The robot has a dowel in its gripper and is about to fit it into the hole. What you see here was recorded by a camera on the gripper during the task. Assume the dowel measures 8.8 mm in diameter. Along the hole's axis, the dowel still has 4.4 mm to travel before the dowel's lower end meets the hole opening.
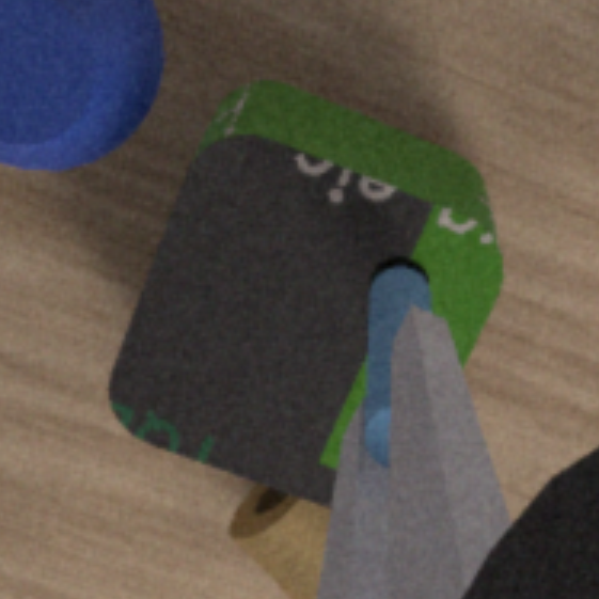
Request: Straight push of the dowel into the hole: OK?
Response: Yes. It's lined up and straight, so guide it straight in.
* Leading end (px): (400, 295)
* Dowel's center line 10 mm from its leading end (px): (400, 322)
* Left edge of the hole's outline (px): (369, 285)
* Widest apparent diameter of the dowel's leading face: 60 px
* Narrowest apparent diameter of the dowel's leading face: 55 px
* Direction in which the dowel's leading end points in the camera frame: [-0.02, -0.38, 0.93]
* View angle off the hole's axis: 21.6 degrees
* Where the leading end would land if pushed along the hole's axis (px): (399, 284)
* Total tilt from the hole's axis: 0.2 degrees
